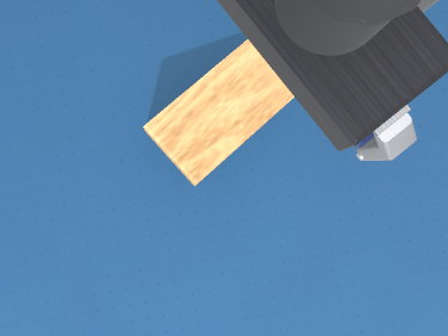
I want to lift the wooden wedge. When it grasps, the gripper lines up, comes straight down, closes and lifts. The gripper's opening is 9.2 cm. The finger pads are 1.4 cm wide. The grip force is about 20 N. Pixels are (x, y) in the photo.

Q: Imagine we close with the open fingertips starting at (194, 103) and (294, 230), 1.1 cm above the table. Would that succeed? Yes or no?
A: No
